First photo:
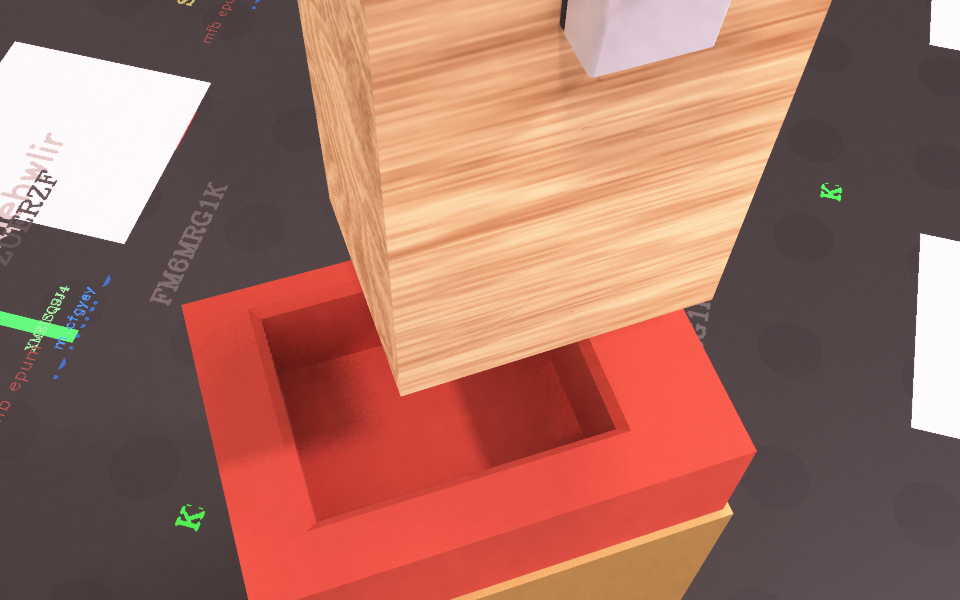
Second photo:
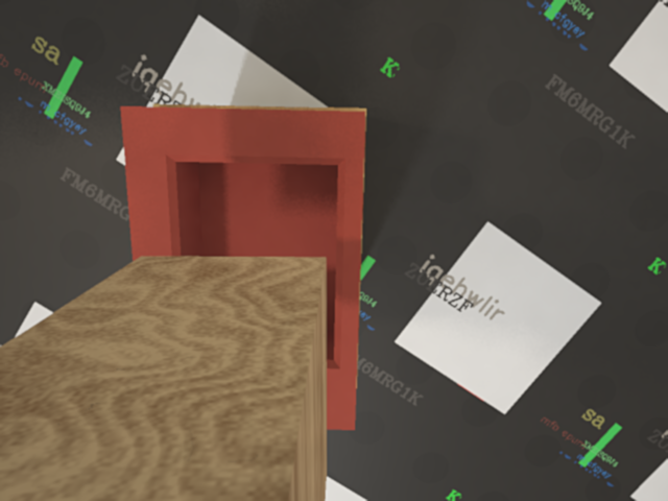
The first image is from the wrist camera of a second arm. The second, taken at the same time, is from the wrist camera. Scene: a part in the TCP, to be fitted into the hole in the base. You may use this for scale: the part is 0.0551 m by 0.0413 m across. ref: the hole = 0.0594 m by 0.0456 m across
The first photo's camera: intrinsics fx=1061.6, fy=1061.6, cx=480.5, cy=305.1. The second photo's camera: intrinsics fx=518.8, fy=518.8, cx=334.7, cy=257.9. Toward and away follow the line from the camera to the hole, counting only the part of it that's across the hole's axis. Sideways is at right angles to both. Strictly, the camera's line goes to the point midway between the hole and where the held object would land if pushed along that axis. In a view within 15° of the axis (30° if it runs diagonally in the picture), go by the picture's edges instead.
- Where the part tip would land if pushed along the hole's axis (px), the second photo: (260, 318)
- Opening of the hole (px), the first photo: (433, 368)

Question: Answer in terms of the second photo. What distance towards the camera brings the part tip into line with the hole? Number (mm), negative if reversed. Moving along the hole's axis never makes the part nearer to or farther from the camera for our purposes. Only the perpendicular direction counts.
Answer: 14.1

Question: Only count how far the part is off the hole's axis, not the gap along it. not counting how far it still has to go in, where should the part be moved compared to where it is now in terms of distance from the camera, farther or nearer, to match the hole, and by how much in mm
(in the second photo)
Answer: nearer, 14.1 mm
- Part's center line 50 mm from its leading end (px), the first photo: (535, 39)
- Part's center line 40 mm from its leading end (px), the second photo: (190, 480)
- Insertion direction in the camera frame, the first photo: [-0.02, 0.53, 0.85]
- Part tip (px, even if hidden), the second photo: (239, 368)
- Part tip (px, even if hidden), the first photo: (515, 250)
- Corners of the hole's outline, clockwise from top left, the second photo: (173, 162), (338, 165), (333, 362), (184, 359)
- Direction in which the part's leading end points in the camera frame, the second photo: [0.02, -0.25, 0.97]

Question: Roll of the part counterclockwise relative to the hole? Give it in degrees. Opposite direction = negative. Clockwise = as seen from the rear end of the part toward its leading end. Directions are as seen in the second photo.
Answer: 1.2

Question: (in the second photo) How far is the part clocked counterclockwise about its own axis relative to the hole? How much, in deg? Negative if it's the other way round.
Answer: 1.2
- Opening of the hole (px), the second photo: (257, 267)
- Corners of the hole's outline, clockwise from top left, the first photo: (259, 314), (534, 240), (617, 424), (314, 518)
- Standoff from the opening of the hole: 32.7 mm
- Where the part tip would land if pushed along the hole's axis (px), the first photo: (508, 344)

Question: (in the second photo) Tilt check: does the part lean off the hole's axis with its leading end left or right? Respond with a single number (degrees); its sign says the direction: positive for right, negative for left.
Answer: 0.7
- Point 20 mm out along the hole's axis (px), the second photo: (245, 288)
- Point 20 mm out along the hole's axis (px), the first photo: (431, 315)
